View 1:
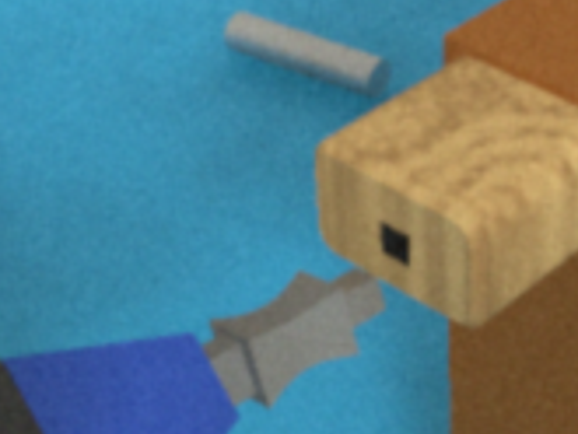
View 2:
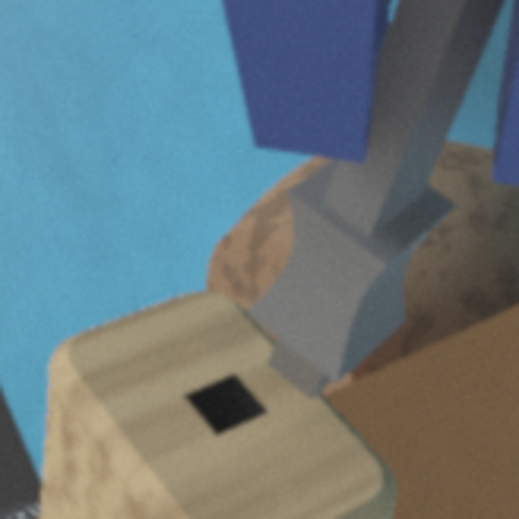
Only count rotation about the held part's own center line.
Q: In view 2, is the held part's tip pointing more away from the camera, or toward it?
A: Away
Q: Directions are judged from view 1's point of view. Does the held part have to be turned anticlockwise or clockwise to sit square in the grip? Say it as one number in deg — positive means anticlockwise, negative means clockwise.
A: 29
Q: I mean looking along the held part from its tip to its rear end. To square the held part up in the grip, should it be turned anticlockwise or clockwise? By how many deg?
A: Clockwise, 29°
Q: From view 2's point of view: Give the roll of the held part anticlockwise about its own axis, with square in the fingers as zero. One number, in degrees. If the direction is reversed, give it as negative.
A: -29
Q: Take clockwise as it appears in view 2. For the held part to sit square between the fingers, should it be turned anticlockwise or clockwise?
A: Anticlockwise
